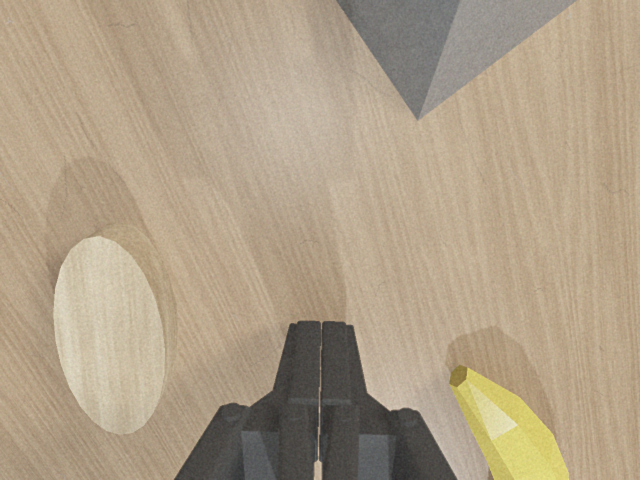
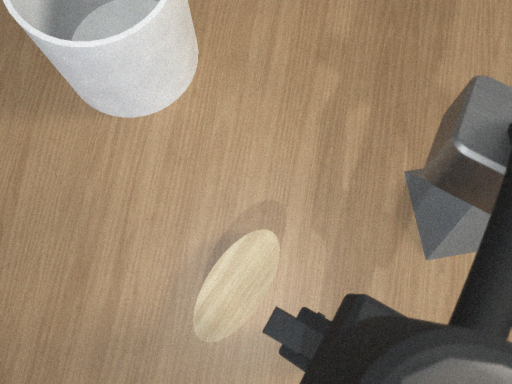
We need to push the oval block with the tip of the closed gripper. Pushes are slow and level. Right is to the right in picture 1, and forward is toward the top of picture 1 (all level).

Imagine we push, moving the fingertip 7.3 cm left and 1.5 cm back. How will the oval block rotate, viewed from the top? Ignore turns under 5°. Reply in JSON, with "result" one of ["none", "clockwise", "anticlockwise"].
{"result": "clockwise"}

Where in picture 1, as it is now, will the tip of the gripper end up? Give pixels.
(116, 381)

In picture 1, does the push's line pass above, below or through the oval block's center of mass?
Below it

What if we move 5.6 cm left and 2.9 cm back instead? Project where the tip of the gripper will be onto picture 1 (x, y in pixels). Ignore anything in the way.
(170, 412)

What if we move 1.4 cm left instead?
(280, 347)

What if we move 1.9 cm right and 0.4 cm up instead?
(378, 355)

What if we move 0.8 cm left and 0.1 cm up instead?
(297, 348)
